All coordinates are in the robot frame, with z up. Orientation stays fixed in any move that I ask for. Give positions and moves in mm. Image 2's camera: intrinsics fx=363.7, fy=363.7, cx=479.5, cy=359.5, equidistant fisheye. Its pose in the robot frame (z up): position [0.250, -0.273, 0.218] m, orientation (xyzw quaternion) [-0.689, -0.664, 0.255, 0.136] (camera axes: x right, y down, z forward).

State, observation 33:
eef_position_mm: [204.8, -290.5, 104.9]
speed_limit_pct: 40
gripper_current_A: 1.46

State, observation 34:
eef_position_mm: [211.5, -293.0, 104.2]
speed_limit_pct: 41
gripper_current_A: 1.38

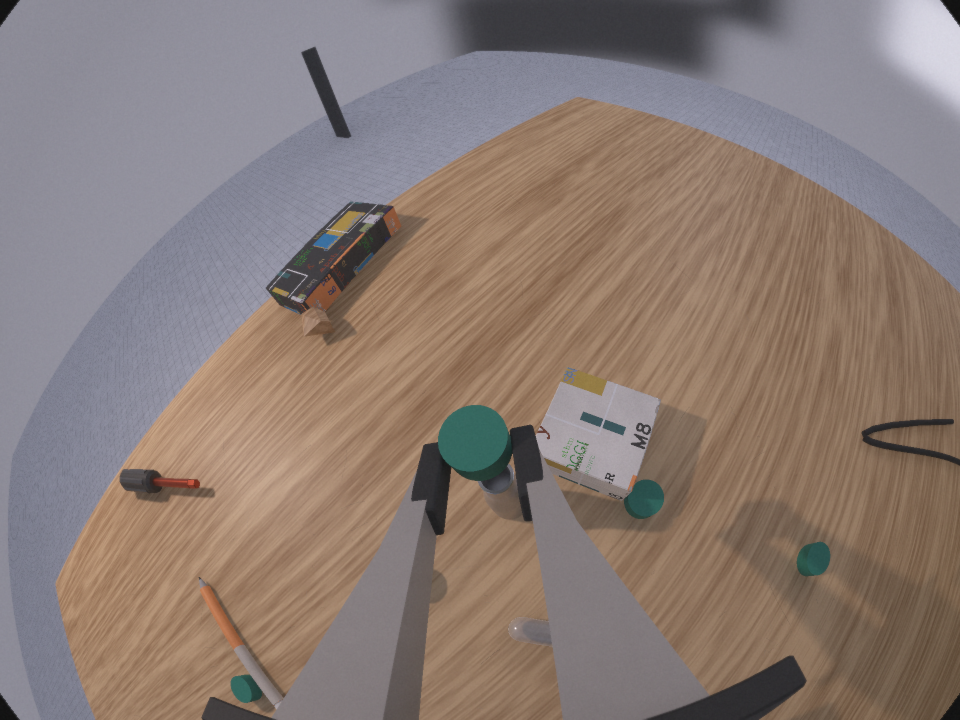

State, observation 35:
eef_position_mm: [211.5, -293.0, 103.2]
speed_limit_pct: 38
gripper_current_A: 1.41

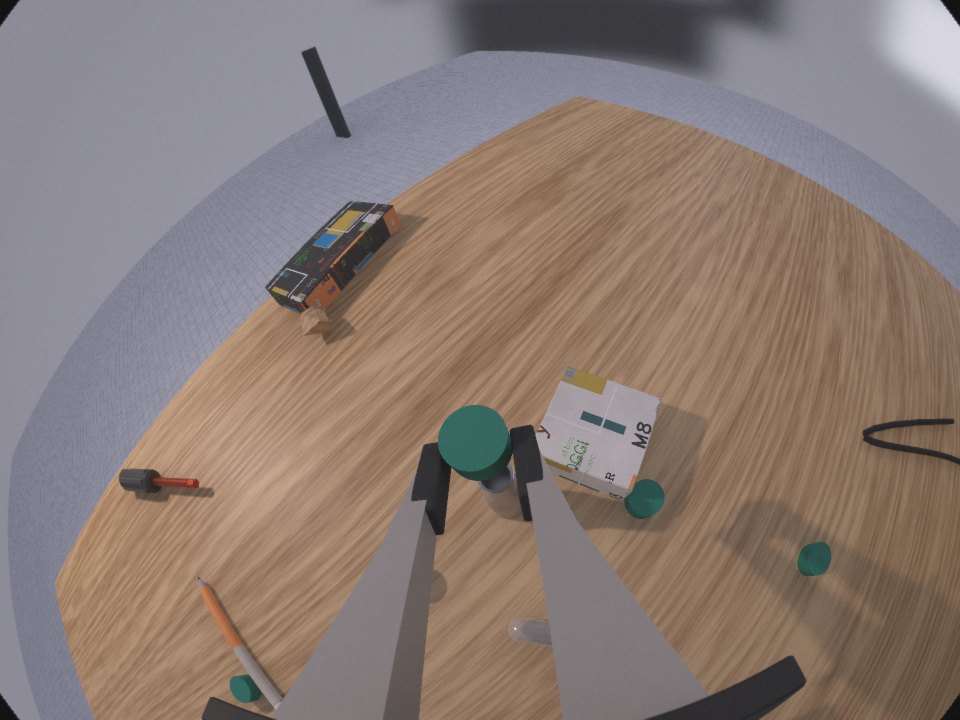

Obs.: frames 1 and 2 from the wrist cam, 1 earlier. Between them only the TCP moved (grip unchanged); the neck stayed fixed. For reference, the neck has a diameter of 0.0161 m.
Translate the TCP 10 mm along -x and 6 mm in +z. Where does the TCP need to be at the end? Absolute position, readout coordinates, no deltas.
[201.5, -293.0, 109.2]
